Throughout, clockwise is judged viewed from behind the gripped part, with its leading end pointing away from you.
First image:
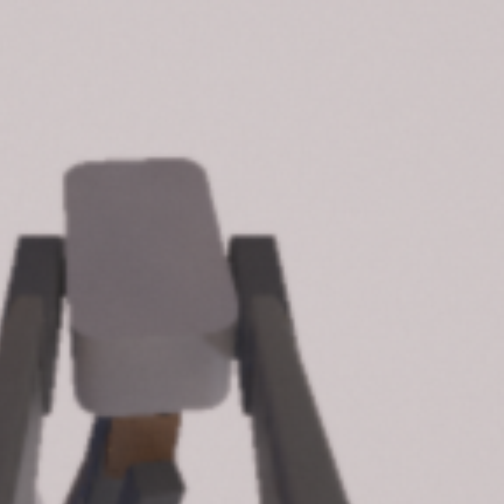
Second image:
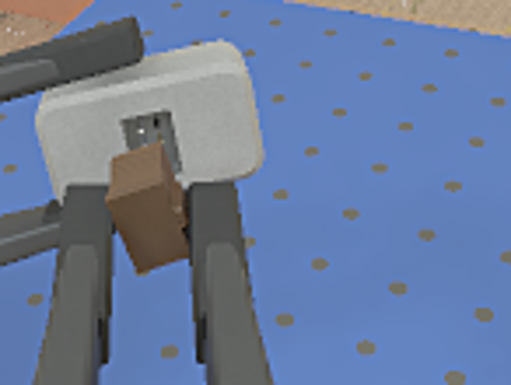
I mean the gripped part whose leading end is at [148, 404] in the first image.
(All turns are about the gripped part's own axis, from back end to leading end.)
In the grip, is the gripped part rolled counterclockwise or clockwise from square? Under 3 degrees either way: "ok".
counterclockwise

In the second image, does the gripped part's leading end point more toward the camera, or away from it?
away

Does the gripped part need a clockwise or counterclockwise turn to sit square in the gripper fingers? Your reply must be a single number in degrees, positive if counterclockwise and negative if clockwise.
-20

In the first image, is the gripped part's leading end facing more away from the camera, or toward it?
toward
